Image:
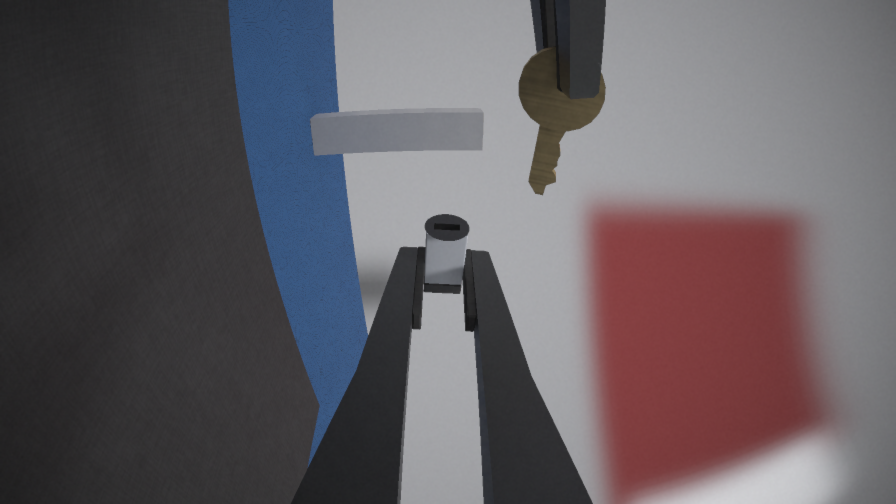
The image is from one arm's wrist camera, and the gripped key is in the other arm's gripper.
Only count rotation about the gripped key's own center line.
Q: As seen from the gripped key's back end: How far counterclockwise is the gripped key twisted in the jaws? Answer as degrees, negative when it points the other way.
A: -18.6
